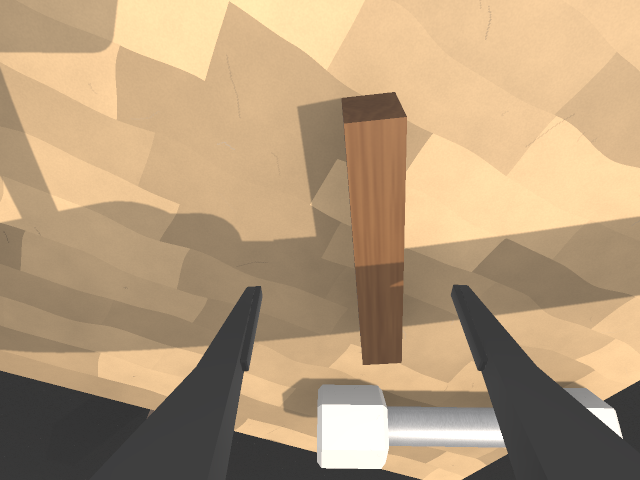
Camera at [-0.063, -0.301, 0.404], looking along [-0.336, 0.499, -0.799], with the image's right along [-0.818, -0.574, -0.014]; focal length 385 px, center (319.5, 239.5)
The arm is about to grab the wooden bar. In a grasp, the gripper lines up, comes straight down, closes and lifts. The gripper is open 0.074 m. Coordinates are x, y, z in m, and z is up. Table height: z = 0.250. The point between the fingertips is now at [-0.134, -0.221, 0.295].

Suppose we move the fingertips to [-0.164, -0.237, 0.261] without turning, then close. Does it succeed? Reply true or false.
true

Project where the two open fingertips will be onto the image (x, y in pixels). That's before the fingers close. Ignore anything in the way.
[344, 245] and [504, 244]

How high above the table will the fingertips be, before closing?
0.011 m

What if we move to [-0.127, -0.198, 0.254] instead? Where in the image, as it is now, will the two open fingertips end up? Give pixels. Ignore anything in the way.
[238, 253] and [386, 251]
